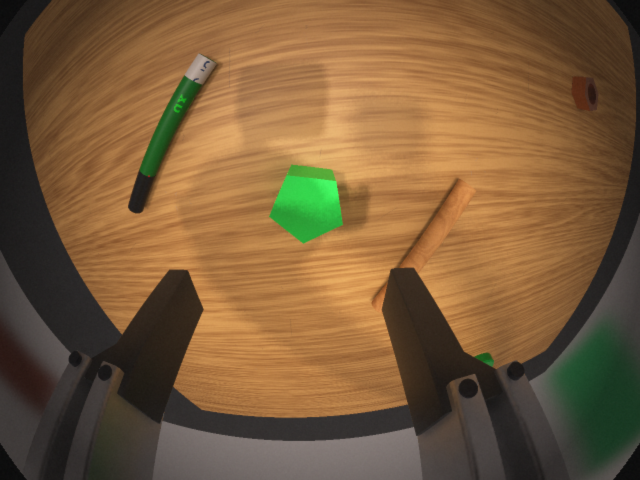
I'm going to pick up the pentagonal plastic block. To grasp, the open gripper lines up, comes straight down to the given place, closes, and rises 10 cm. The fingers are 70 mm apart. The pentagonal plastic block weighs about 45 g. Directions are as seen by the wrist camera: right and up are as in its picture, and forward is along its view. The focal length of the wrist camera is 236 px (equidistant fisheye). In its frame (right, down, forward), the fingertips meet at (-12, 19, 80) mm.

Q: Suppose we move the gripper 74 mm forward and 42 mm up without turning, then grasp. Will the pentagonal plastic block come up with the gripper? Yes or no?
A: Yes

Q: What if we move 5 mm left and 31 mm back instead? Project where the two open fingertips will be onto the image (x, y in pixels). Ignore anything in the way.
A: (130, 311) and (401, 320)

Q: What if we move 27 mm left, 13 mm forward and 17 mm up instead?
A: (160, 244) and (310, 242)

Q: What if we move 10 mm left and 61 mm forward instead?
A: (230, 270) and (342, 270)
